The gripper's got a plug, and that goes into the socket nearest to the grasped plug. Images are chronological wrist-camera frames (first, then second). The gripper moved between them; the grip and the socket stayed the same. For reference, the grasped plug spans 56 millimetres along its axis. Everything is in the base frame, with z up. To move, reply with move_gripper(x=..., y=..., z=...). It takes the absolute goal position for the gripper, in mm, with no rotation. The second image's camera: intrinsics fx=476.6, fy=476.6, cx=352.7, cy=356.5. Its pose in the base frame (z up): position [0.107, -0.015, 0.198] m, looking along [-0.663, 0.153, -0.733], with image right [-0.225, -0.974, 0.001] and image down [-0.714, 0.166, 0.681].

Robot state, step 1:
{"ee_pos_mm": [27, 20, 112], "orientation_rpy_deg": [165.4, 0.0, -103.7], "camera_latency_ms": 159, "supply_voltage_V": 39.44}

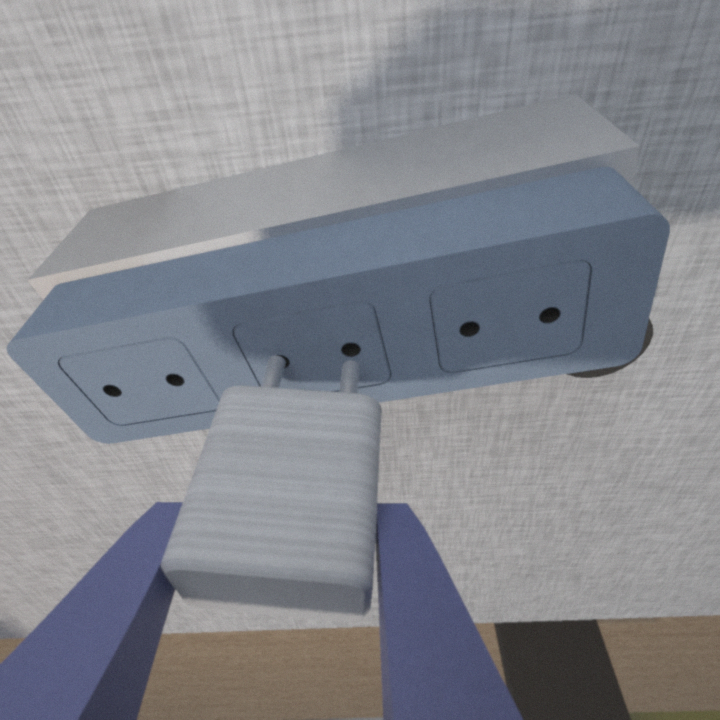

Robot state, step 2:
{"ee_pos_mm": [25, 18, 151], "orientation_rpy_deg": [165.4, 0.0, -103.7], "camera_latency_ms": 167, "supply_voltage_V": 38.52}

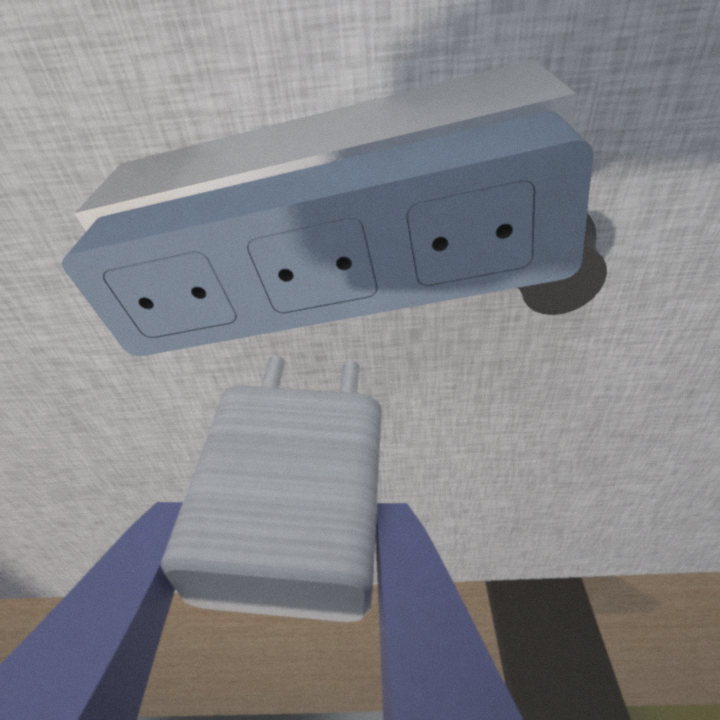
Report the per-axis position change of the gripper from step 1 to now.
[-2, -2, 39]
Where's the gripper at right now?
[25, 18, 151]
